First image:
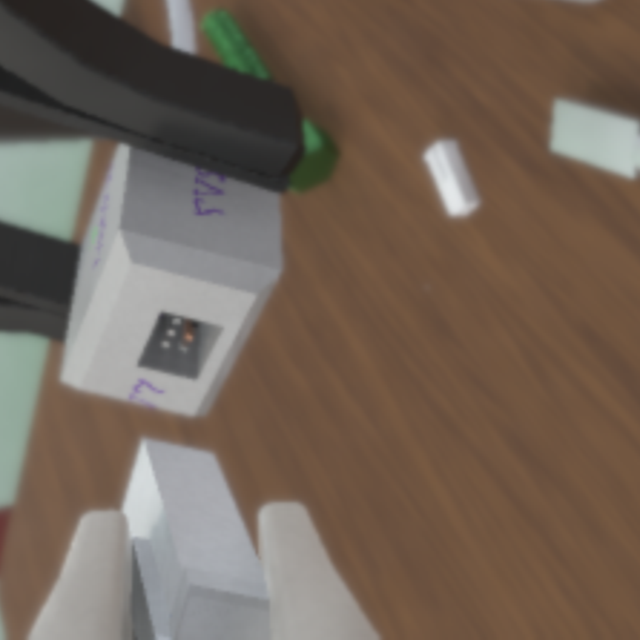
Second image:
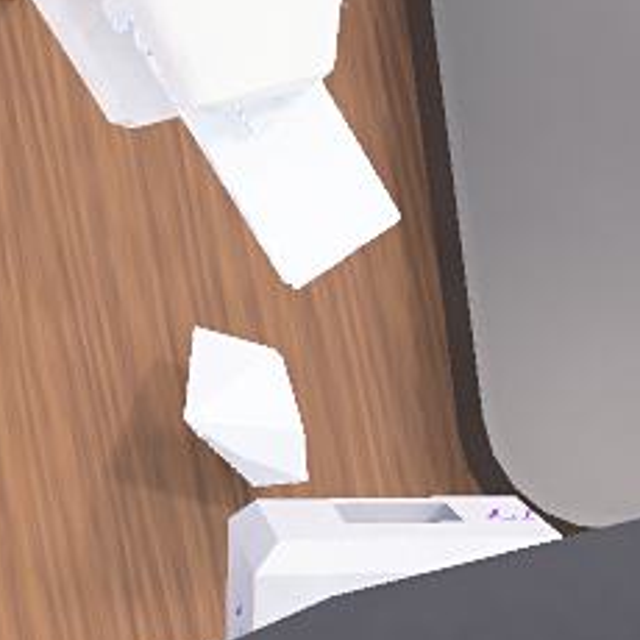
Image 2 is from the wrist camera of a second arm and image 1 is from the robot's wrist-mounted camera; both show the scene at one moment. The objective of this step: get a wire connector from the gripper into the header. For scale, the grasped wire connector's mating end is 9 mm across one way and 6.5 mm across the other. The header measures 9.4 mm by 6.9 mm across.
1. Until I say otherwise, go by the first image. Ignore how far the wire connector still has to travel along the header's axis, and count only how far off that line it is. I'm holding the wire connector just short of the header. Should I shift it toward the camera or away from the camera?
I should shift it away from the camera.
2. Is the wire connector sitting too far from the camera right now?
No
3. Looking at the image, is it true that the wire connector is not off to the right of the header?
Yes
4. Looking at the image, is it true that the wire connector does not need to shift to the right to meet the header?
No
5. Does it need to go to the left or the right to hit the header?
right
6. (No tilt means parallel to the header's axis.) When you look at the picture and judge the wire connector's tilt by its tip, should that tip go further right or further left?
The tip should go further right.
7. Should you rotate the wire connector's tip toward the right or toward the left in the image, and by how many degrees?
Toward the right, 11°
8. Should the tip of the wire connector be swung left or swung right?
It should be swung right.
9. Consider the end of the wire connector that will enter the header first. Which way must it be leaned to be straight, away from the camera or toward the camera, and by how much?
Toward the camera, 32°
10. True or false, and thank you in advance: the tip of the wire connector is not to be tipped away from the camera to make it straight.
True
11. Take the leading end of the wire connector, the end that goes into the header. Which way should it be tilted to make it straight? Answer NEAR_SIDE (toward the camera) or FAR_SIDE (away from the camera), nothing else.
NEAR_SIDE
